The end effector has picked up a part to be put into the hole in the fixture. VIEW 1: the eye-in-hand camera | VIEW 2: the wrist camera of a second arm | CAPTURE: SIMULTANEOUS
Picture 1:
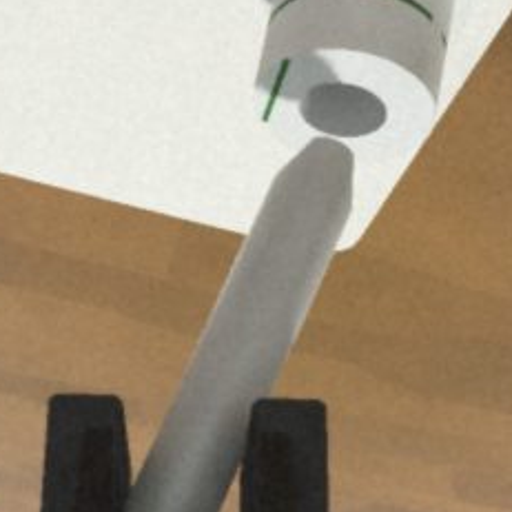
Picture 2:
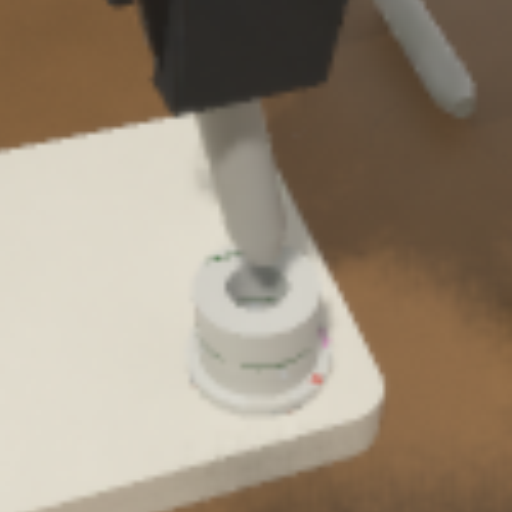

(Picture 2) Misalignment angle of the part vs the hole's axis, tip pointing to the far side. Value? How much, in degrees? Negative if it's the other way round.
-9
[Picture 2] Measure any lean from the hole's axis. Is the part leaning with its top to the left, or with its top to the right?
Top to the left
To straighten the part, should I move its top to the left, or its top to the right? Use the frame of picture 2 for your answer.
Top to the right
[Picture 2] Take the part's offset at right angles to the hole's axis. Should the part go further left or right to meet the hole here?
left
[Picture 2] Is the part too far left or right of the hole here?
right
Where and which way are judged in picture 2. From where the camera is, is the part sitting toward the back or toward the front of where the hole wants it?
back
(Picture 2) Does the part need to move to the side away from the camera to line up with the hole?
No
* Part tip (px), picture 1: [332, 150]
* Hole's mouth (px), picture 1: [342, 111]
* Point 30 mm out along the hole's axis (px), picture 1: [290, 382]
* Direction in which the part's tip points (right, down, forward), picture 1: [0.41, -0.91, 0.12]
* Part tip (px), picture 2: [263, 255]
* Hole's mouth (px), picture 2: [257, 286]
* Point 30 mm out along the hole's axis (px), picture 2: [252, 116]
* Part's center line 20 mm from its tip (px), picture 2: [232, 130]
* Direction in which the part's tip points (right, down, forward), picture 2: [0.13, 0.67, 0.73]
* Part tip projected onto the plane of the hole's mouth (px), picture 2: [264, 282]
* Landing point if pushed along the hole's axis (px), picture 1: [341, 103]
